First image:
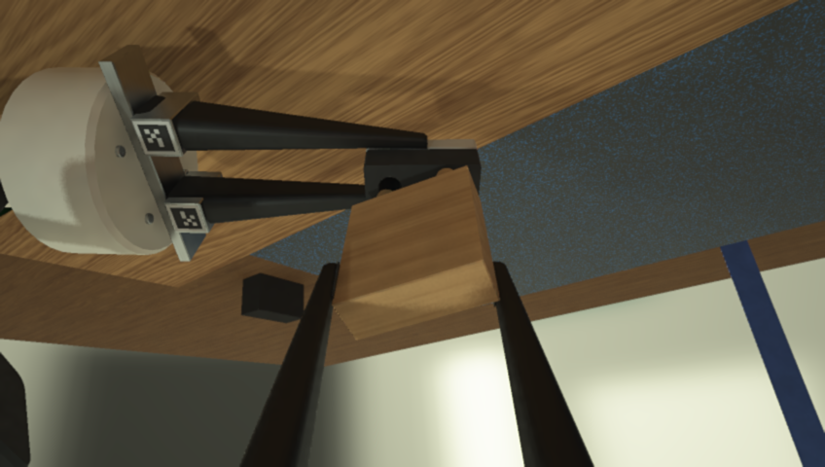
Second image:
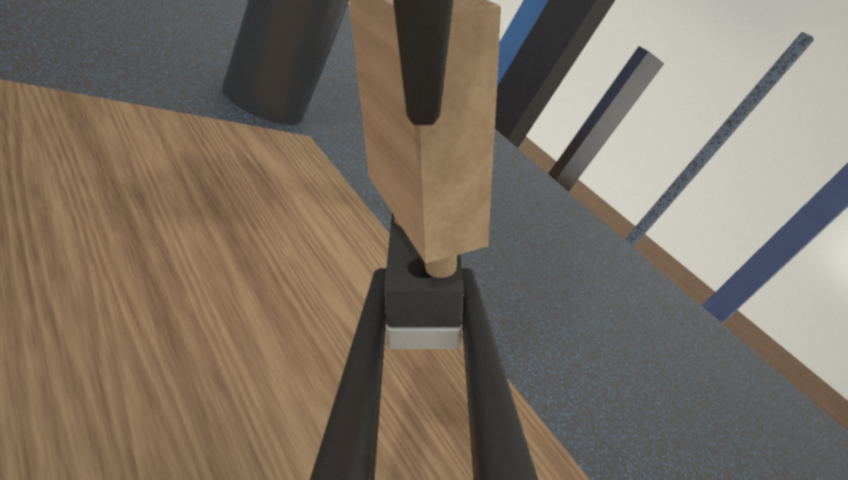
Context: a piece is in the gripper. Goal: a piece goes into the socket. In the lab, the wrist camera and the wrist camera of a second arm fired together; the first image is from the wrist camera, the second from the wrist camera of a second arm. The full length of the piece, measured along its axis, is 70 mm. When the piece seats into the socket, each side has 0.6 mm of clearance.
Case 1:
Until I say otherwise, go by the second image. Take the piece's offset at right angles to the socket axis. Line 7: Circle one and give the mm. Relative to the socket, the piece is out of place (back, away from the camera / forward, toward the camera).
Forward, toward the camera, 2.6 mm
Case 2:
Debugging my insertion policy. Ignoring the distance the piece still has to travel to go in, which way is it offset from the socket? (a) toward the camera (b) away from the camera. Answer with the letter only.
a
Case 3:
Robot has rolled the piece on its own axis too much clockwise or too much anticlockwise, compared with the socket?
anticlockwise
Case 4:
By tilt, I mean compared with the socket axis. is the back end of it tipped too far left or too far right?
left
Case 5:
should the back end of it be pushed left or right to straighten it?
right
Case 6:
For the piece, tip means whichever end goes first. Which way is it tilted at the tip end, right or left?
right
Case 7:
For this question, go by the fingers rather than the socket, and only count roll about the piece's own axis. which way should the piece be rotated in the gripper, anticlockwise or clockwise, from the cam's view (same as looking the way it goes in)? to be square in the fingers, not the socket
clockwise
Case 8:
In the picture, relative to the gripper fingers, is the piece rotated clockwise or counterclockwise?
It's rotated counterclockwise.
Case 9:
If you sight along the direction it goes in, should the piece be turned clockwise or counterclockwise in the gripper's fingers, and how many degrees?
Clockwise, 21.8 degrees
